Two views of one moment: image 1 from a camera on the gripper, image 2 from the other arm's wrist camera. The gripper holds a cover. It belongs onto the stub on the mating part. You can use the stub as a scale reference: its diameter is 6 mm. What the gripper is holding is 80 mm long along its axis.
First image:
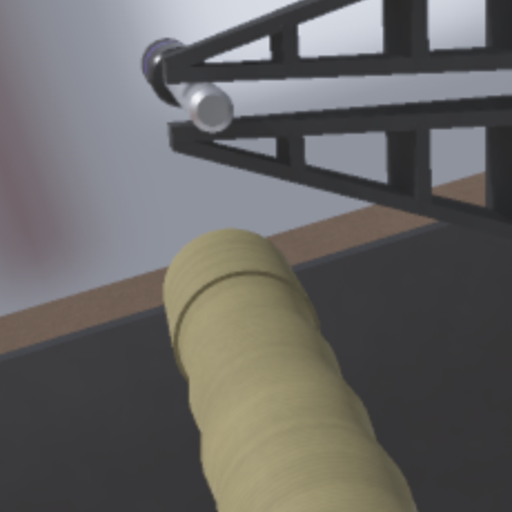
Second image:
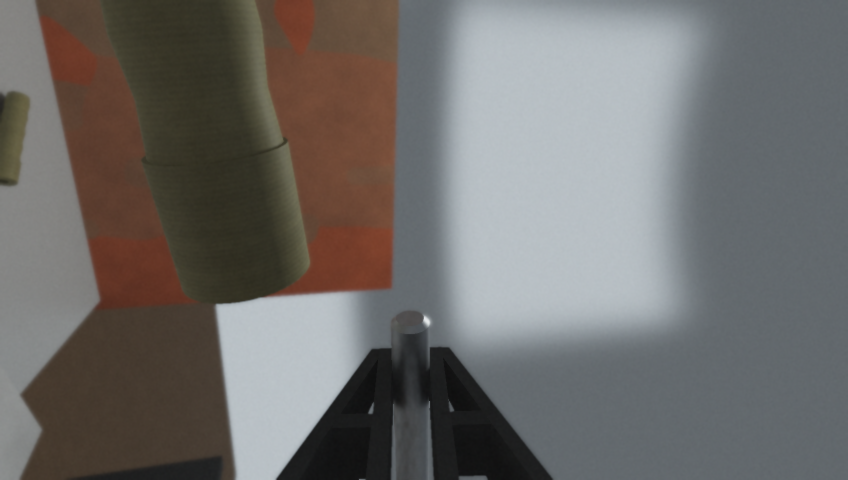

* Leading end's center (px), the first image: (229, 290)
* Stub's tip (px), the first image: (212, 110)
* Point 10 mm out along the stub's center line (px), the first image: (220, 119)
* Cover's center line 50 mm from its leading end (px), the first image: (296, 469)
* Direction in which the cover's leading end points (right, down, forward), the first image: [-0.27, -0.34, 0.90]
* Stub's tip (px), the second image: (410, 317)
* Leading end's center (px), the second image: (248, 273)
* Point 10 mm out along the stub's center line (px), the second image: (409, 259)
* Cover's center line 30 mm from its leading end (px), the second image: (193, 48)
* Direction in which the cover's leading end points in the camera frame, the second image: [0.06, 0.91, 0.41]
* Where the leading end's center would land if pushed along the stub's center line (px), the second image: (257, 319)
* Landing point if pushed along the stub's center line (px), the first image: (222, 275)

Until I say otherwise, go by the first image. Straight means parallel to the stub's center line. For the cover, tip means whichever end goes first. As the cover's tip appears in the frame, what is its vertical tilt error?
Tip tilted up

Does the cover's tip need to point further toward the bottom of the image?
Yes

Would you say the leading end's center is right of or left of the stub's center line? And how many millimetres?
Right, 0.2 mm

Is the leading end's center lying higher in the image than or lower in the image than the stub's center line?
Lower

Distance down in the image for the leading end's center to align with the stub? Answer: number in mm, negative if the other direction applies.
-23.3
